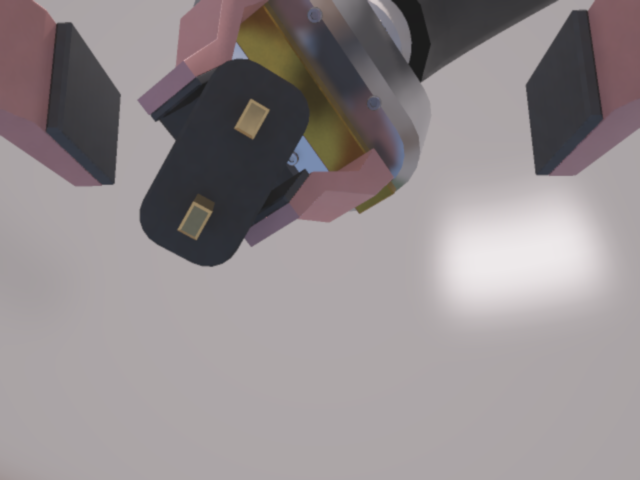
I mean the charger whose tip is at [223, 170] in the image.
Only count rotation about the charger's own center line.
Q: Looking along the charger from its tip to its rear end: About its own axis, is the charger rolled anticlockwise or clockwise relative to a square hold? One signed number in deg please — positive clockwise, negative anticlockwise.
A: -24

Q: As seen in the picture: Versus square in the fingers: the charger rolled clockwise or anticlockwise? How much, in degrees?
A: Anticlockwise, 24 degrees

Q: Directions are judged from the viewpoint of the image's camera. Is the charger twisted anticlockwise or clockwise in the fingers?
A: Anticlockwise
